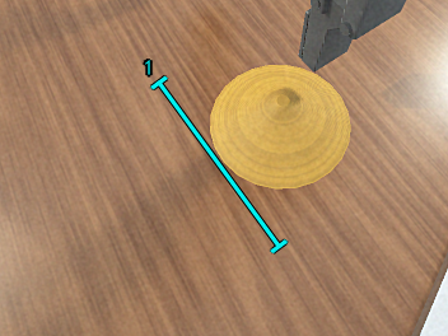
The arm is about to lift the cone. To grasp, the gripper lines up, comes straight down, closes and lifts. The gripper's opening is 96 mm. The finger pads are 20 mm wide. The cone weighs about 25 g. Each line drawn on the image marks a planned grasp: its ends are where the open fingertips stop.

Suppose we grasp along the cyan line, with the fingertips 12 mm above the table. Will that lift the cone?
No
